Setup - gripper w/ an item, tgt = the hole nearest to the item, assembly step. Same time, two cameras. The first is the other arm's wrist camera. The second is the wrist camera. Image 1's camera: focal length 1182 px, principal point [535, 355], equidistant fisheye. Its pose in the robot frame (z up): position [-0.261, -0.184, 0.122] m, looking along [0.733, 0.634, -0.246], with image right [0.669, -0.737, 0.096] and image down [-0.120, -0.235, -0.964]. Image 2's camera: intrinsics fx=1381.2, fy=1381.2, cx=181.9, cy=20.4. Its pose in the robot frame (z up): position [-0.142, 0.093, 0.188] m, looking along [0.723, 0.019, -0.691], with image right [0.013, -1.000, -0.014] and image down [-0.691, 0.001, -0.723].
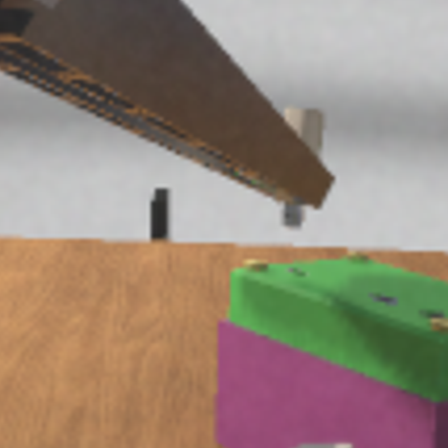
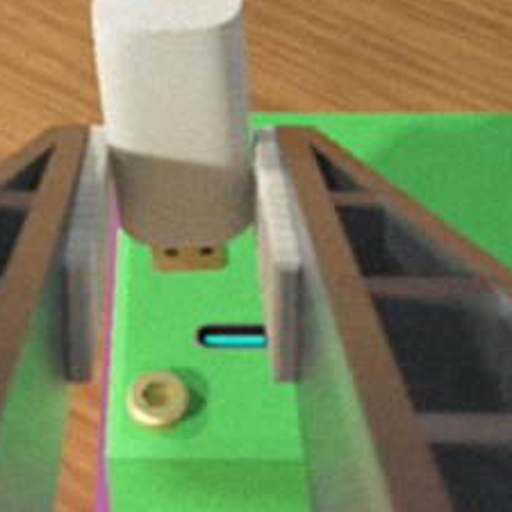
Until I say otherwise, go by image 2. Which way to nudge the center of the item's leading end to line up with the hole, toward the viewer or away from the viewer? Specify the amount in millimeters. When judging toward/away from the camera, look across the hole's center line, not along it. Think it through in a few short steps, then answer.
Image 2: leading end at [191, 264], hole at [234, 335]
Image 1: leading end at [291, 227], hole at [296, 271]
Let g be the gap along the axis, d the offset away from image 2's camera, and s the offset to the right in image 2
s ≈ -4.9 mm
In image 2 it looks 7.3 mm out along the axis: 0.55 g + 0.83 d + 0.02 s = 7.3
In image 1 it looks 13.0 mm out along the axis: 0.98 g + 0.11 d - 0.15 s = 13.0
Solving: g = 12.4 mm, d = 0.7 mm
Answer: 0.7 mm toward

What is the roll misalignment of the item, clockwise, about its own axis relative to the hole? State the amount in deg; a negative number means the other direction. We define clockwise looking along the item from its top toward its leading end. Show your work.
Across its leading end, its midline runs from [152, 266] to [229, 262]
Matched to the hole, that would run from [152, 265] to [229, 263]
So it's rolled about 1° anticlockwise
Answer: -1

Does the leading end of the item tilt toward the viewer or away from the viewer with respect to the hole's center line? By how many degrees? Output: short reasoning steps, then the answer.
Leading end at [191, 264]
30 mm back along its center line: [170, 46]
If it were straight, that would be at [187, 68]
The difference has a component of 24.0 px away from the viewer
At about 7.65 px/mm, that's 24.0 / 7.65 = 3.1 mm
Its top leans asin(3.1 / 30) = 6° that way, so its leading end points toward the viewer
Answer: 6° toward

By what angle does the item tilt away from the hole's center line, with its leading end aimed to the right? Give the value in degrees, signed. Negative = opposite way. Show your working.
Leading end at [191, 264]
30 mm back along its center line: [170, 46]
If it were straight, that would be at [187, 68]
The difference has a component of 18.1 px to the left
At about 10.76 px/mm, that's 18.1 / 10.76 = 1.7 mm
Its top leans asin(1.7 / 30) = 3° that way, so its leading end points to the right
Answer: 3
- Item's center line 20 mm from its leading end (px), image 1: [299, 160]
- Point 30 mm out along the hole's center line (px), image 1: [302, 170]
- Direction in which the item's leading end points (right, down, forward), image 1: [-0.13, 0.98, 0.13]
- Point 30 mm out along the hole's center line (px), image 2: [238, 162]
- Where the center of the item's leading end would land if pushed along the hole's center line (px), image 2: [192, 330]
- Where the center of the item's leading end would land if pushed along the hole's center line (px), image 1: [289, 268]

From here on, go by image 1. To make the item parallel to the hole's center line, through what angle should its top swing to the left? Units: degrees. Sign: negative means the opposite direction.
3

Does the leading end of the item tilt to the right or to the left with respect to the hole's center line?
Left

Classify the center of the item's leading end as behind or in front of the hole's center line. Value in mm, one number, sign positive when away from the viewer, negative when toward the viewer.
4.3

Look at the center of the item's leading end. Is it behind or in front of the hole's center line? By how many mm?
4.3 mm behind
